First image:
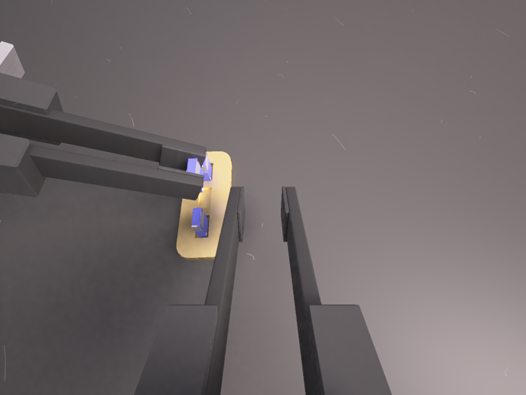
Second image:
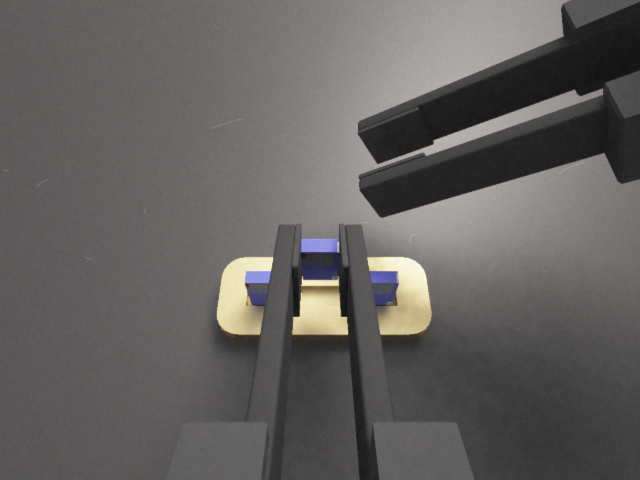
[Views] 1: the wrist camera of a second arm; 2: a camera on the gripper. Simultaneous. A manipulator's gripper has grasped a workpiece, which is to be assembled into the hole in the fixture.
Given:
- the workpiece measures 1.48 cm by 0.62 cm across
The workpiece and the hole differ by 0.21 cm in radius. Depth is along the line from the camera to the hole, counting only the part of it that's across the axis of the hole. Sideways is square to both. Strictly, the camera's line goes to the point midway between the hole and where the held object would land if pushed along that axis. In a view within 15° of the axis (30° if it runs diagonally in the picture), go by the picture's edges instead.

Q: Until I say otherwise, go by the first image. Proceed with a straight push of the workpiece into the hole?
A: Yes. It's lined up and straight, so push it straight in.
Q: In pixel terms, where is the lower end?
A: (199, 184)
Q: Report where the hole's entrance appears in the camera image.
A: (204, 197)
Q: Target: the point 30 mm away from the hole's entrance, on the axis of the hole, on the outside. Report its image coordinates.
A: (195, 178)
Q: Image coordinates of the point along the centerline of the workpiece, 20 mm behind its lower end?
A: (192, 169)
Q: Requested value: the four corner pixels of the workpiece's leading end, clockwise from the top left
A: (196, 176), (204, 176), (203, 192), (194, 192)
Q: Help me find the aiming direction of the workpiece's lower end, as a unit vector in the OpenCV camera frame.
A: [0.01, 0.46, 0.89]
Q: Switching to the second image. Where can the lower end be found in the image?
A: (320, 274)
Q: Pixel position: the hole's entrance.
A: (321, 295)
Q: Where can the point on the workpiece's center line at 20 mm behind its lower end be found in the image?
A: (320, 250)
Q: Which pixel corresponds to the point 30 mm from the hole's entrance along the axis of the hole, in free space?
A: (321, 264)
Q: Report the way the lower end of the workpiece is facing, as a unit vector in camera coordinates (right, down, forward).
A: [0.00, 0.53, 0.85]
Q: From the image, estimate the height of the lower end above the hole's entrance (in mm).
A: 20.7 mm
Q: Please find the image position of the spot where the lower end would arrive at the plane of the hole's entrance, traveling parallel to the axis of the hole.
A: (320, 294)
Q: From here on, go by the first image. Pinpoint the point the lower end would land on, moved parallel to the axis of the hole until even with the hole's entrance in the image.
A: (205, 196)
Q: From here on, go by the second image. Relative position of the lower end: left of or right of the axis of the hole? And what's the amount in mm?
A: left, 0.7 mm
